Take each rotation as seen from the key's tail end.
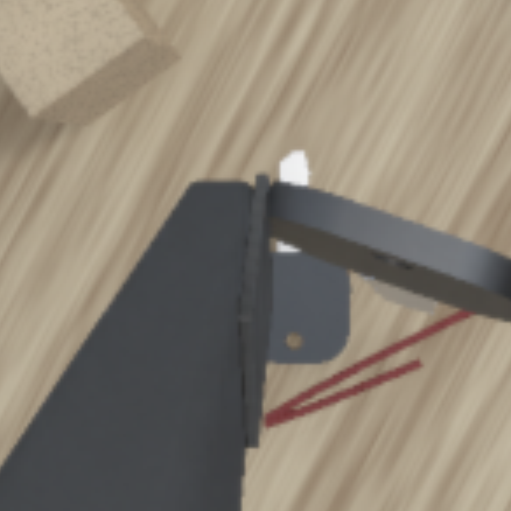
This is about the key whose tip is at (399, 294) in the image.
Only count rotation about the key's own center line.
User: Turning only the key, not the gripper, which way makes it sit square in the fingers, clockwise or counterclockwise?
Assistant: Counterclockwise
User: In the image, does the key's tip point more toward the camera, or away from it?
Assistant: Away
